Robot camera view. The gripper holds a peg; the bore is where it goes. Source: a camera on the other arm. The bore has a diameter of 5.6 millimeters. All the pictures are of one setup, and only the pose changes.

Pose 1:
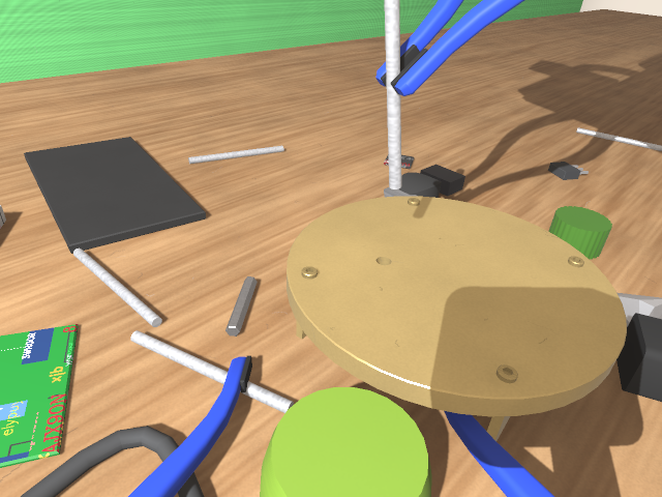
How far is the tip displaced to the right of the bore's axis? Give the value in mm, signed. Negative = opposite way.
0
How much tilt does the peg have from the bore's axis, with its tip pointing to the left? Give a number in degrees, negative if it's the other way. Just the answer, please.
-8
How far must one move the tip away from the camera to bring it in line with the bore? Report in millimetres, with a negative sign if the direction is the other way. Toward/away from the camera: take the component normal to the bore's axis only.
-3
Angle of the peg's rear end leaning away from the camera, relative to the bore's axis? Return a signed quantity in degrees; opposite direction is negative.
-3

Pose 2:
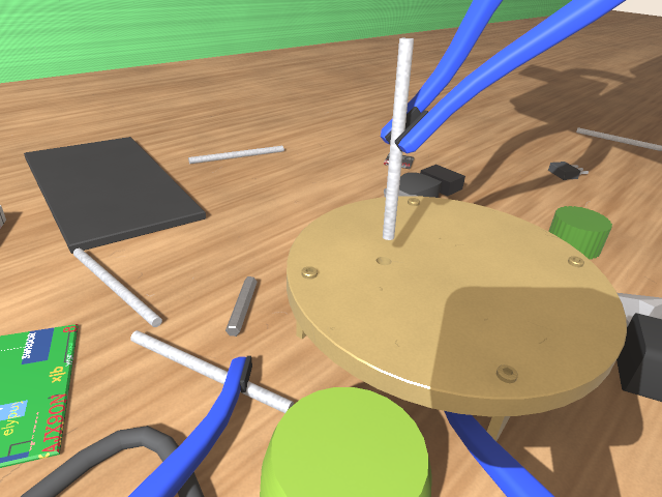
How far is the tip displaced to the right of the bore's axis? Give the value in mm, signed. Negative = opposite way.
0
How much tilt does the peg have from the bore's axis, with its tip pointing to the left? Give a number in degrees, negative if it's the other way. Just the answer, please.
-3
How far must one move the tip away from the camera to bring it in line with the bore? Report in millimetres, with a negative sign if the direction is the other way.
0
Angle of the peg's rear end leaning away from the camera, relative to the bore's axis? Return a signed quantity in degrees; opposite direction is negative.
4

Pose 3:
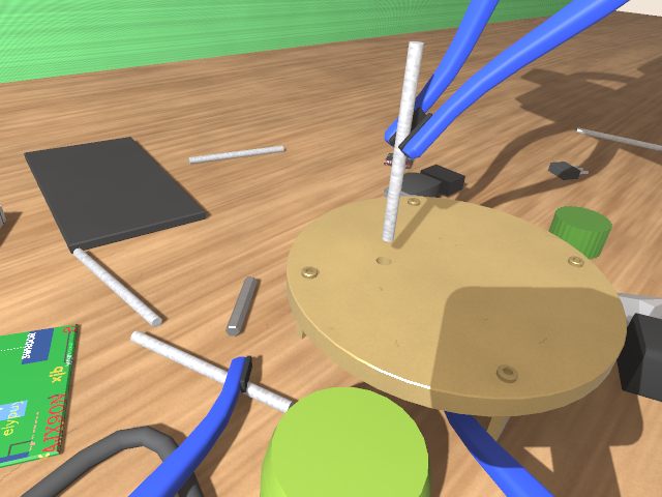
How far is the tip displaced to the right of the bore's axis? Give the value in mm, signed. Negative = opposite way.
0
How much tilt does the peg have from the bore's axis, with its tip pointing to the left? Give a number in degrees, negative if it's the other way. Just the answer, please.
0
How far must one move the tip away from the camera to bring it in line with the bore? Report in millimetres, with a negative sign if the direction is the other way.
0
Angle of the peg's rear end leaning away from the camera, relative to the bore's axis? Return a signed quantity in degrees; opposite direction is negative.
0

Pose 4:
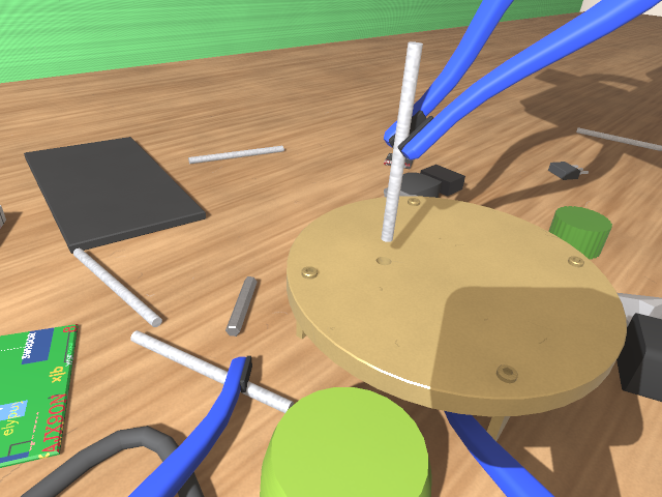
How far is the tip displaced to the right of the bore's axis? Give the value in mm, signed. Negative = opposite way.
0
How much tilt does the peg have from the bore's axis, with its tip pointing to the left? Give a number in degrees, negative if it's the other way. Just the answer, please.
0
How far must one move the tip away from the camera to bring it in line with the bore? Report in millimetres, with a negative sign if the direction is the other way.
0
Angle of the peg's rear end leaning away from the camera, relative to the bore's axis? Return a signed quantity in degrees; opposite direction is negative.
0

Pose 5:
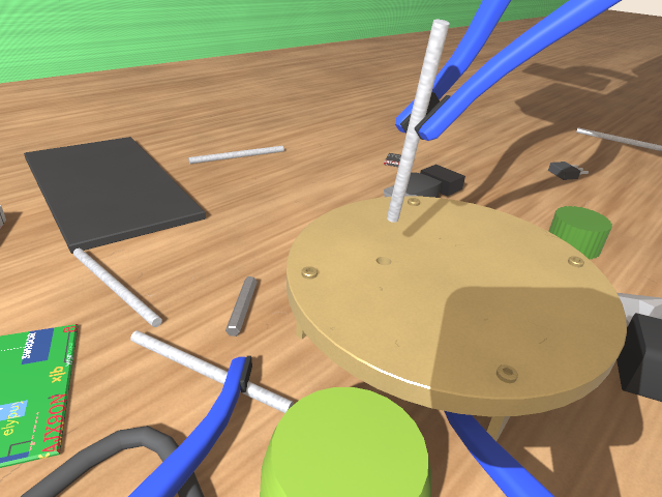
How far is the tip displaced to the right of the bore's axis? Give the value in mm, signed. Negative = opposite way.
1
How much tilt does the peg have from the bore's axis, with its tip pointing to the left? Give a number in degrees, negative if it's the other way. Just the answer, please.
4
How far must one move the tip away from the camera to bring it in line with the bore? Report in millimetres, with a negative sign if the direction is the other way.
-1
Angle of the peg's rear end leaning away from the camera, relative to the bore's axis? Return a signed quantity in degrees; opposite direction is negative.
-9

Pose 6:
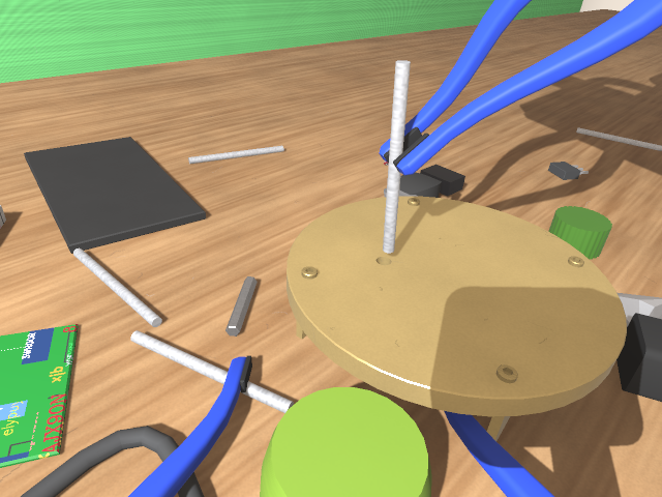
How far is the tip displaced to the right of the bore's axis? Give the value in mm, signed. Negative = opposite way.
1
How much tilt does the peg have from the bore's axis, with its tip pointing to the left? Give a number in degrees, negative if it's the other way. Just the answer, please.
-3
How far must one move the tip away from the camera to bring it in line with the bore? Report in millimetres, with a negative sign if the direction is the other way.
-1
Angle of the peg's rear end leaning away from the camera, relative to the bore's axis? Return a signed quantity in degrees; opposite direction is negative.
-2

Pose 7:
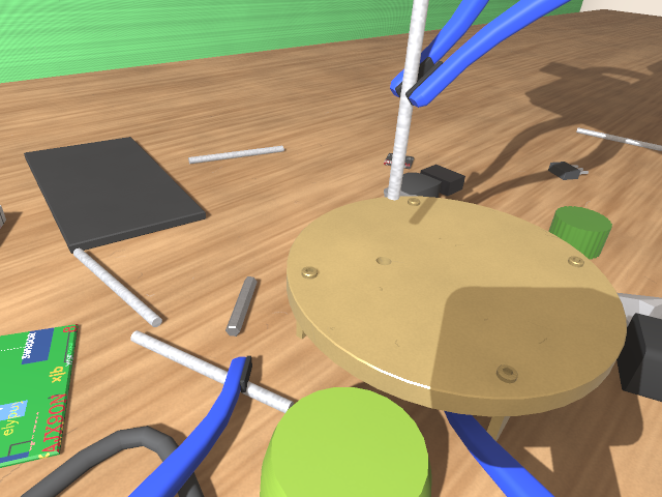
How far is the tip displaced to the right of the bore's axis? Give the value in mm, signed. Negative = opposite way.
0
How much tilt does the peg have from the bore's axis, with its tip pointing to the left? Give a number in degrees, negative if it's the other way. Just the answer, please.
0
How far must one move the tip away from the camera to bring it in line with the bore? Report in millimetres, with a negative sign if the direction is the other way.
-1
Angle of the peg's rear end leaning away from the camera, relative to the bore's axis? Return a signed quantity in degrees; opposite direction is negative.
0

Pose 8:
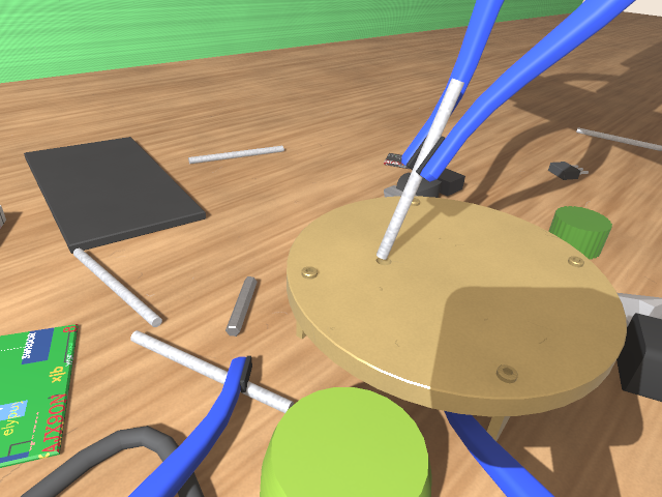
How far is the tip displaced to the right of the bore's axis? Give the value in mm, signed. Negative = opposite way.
-1
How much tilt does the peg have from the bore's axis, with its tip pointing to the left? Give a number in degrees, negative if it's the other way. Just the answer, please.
14
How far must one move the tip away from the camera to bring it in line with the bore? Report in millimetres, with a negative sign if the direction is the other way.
-1
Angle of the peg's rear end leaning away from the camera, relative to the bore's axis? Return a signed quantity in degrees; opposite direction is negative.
9
